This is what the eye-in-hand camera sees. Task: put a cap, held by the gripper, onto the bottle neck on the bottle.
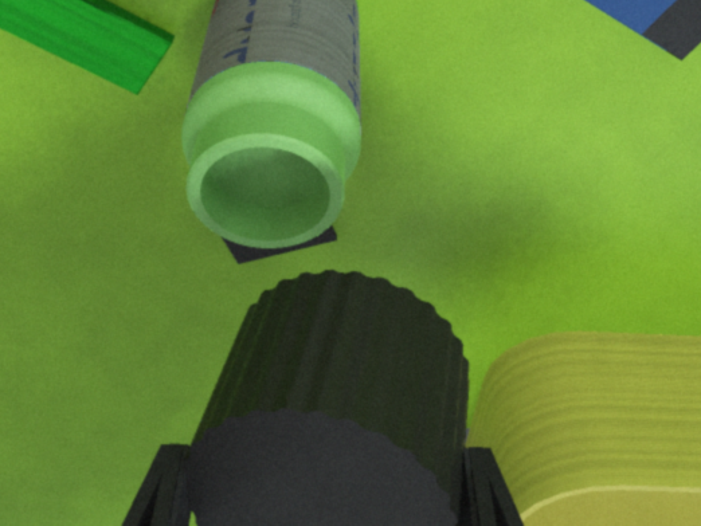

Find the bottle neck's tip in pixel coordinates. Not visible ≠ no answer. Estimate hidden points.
(265, 196)
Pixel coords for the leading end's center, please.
(352, 362)
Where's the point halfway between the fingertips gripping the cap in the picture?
(326, 467)
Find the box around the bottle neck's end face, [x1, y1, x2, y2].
[189, 138, 341, 248]
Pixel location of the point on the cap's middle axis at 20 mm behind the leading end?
(321, 486)
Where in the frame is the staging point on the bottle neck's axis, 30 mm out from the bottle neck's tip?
(248, 341)
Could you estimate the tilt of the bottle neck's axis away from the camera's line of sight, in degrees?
45°
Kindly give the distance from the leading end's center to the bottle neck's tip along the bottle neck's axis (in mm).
33 mm
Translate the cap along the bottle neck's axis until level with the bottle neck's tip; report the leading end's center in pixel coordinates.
(351, 200)
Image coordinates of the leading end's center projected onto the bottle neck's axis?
(246, 357)
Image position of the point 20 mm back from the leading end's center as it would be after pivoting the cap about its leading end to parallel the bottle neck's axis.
(352, 503)
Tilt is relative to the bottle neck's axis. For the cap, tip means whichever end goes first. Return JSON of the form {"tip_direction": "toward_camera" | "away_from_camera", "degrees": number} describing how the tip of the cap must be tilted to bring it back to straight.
{"tip_direction": "toward_camera", "degrees": 8}
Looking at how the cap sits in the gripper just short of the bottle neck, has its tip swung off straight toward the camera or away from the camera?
Its tip has swung 8° away from the camera.
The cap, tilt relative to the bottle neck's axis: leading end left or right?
right
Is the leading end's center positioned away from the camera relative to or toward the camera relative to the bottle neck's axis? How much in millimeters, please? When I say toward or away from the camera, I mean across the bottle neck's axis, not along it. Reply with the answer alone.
0 mm
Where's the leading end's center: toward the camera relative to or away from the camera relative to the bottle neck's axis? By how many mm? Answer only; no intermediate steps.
0 mm
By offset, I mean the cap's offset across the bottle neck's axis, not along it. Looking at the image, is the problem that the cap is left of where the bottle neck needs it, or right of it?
It's right of it.
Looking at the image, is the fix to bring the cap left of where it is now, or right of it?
The fix is to bring it left.
